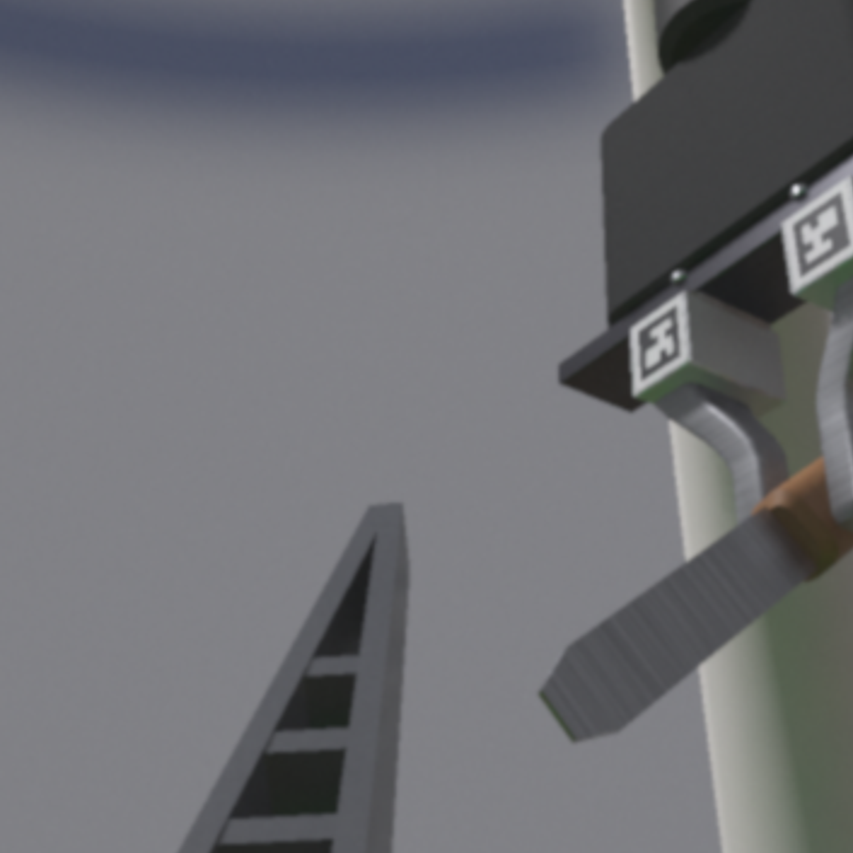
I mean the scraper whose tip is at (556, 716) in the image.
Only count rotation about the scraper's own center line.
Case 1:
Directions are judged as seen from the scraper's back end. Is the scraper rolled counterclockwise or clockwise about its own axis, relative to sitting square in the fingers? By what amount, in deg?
11° clockwise
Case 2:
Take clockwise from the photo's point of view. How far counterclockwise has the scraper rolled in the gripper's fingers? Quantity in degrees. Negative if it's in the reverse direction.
11
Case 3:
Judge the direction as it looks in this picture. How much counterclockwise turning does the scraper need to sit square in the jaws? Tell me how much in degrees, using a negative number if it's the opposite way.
-11
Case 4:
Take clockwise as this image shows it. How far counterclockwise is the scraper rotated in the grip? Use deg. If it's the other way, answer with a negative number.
11
